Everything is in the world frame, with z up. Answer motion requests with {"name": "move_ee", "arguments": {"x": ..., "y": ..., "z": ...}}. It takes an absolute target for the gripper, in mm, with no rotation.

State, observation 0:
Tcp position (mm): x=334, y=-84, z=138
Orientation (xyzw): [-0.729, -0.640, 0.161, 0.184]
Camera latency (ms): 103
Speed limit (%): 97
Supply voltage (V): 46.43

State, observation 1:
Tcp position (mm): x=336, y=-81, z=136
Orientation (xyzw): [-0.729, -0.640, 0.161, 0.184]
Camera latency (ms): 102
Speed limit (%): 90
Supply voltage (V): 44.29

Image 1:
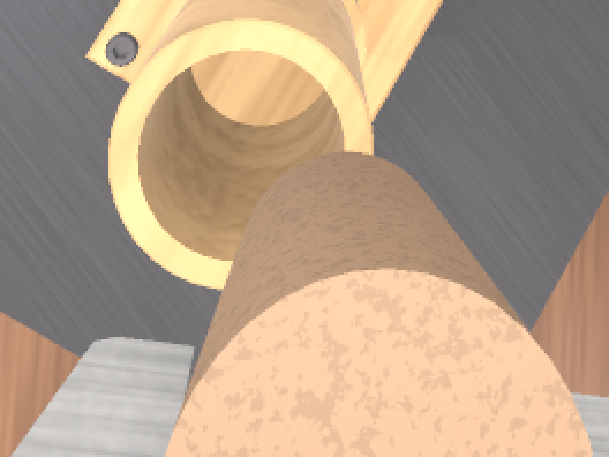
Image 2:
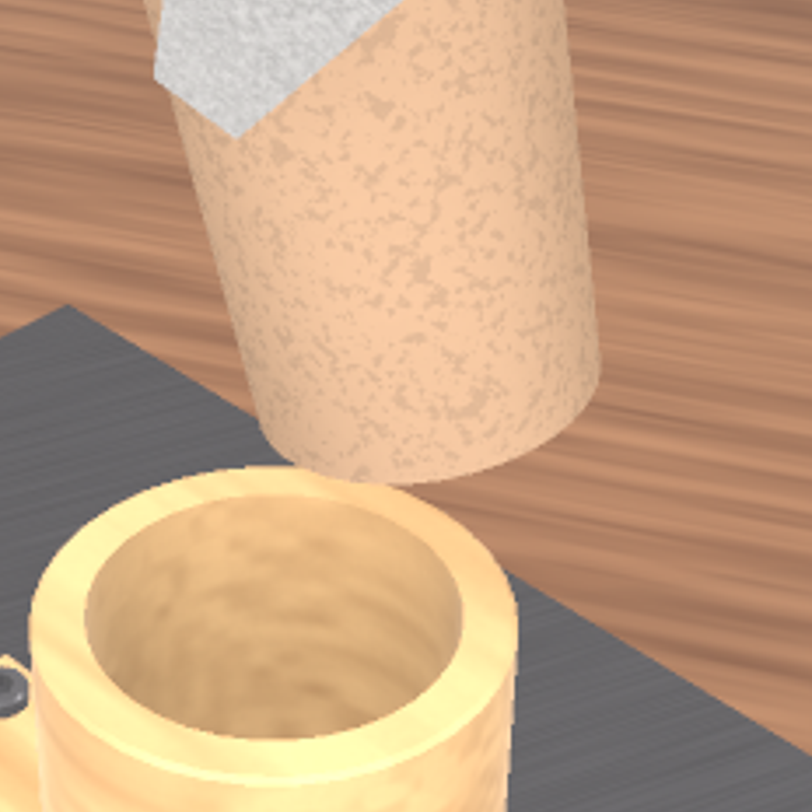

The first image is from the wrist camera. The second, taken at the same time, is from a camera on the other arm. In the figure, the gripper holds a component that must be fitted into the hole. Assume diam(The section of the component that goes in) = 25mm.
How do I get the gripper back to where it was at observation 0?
{"name": "move_ee", "arguments": {"x": 334, "y": -84, "z": 138}}
